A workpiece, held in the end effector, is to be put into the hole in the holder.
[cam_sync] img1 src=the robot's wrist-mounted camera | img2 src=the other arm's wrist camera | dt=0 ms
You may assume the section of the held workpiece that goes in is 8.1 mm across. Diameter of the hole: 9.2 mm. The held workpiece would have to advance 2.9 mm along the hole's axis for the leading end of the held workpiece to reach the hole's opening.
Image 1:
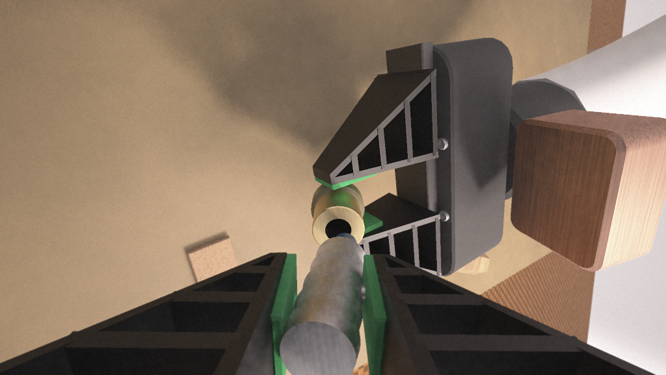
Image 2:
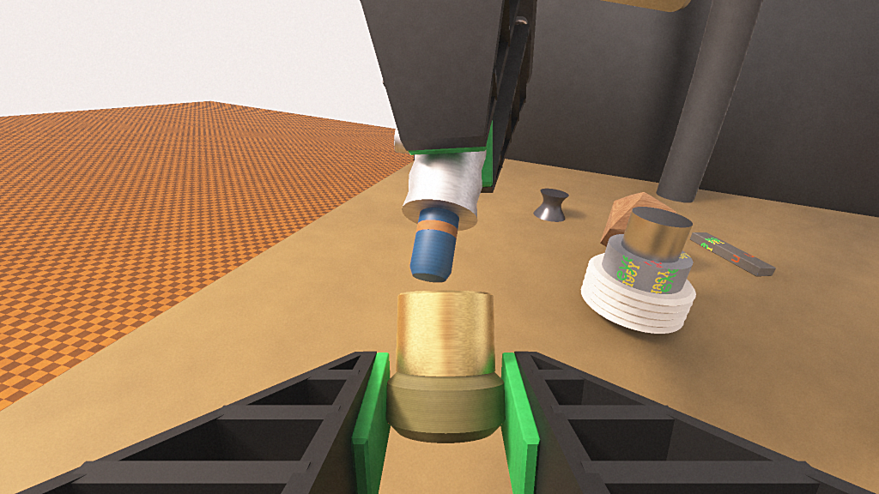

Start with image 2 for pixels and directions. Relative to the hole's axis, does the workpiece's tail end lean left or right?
right

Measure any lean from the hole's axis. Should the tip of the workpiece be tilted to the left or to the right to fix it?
The tip should be tilted to the right.

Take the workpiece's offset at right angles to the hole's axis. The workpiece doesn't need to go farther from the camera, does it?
Yes, it does.

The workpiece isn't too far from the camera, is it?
No, it isn't.

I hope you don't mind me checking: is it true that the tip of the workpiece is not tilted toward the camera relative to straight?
No

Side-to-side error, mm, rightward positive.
-3.2 mm

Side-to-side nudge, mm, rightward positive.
3.2 mm
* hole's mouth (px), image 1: (338, 230)
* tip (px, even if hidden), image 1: (345, 241)
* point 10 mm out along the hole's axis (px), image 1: (338, 246)
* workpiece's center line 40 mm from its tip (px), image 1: (324, 324)
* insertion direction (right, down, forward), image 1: [-0.01, -0.35, 0.94]
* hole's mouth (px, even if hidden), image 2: (445, 294)
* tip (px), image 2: (429, 278)
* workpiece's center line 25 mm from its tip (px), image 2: (448, 165)
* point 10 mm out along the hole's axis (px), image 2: (445, 244)
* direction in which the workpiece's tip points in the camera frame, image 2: [-0.15, 0.93, -0.34]
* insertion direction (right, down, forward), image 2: [0.00, 0.97, -0.22]
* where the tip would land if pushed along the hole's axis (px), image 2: (428, 293)
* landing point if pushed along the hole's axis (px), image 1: (345, 237)
